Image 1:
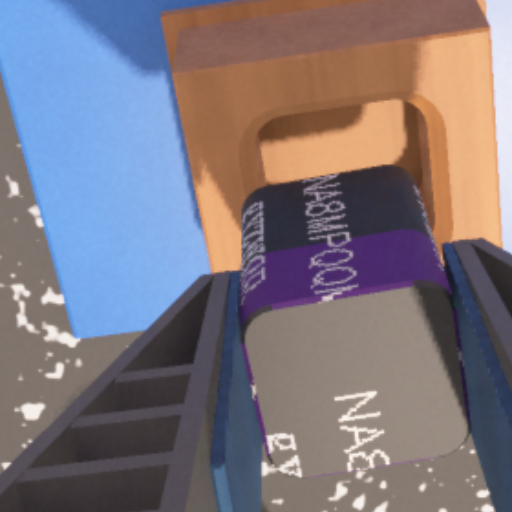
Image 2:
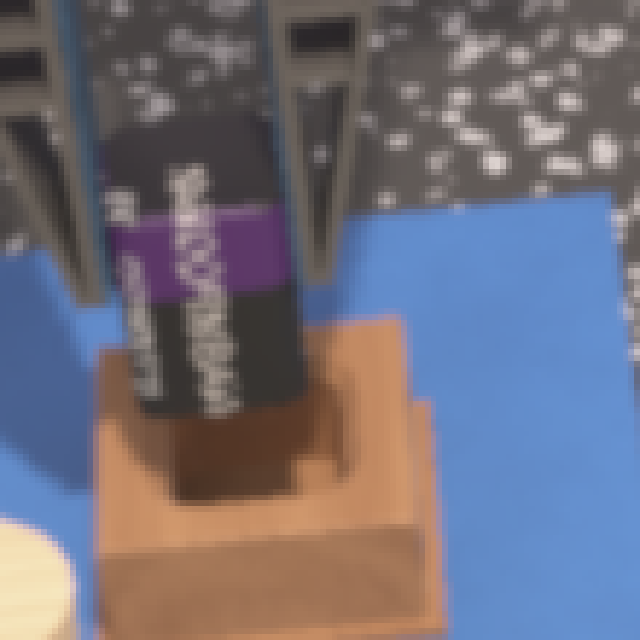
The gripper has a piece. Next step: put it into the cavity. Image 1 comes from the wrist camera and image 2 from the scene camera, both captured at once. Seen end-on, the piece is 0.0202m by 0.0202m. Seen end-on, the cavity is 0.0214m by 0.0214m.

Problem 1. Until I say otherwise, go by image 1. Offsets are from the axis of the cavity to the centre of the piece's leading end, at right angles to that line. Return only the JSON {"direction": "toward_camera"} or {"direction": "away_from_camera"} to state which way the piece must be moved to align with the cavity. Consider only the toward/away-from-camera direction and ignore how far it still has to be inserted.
{"direction": "toward_camera"}

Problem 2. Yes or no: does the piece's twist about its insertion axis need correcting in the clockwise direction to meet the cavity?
Yes

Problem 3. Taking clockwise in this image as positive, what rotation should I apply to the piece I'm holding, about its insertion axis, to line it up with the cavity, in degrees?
+2°

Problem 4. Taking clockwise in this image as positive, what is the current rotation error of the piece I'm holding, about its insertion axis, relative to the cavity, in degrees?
-2°

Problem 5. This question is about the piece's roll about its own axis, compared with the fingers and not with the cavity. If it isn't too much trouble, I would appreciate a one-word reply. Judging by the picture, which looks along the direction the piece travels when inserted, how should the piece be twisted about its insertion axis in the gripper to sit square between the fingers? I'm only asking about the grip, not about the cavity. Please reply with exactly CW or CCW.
CW

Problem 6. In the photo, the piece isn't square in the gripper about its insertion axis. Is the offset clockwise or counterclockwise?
Counterclockwise

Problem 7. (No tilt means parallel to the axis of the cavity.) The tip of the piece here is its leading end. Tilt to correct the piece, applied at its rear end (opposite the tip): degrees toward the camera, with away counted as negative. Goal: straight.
-3°

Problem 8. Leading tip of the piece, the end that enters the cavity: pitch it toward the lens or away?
Toward the lens

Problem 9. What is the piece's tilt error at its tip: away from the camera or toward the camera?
The tip is off by 3° away from the camera.

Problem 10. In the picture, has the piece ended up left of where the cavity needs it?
Yes

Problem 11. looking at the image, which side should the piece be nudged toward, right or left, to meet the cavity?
right

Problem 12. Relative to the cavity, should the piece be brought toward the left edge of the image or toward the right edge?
It should be brought toward the right edge.
